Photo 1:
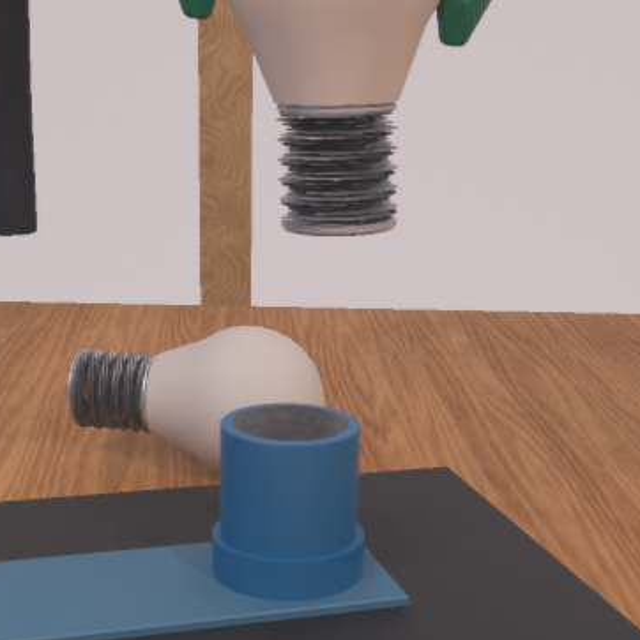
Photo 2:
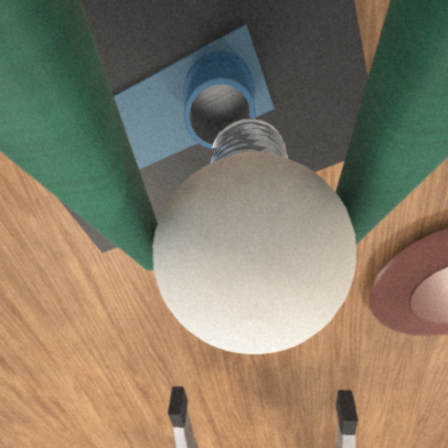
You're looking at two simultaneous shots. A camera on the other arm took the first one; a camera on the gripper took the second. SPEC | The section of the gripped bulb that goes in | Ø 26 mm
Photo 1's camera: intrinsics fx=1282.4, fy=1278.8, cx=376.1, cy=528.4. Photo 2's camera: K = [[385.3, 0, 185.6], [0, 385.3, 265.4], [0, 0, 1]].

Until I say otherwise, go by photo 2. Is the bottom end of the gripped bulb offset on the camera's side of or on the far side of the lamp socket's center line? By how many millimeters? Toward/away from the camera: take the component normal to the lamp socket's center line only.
2.1 mm to the camera's side
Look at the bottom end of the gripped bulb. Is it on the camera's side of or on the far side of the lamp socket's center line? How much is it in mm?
2.1 mm to the camera's side
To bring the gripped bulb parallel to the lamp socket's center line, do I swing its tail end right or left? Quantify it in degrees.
3 degrees right
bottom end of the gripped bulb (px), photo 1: (339, 227)
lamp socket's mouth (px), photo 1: (290, 422)
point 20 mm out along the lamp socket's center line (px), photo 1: (292, 336)
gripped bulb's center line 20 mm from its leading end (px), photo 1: (337, 131)
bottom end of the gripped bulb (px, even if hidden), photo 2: (248, 153)
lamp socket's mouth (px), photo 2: (219, 116)
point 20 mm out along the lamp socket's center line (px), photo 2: (220, 134)
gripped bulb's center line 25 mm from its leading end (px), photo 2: (248, 189)
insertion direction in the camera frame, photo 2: [0.05, -0.66, 0.75]
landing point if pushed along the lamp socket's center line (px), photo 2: (241, 108)
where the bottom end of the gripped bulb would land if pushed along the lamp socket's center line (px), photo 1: (333, 420)
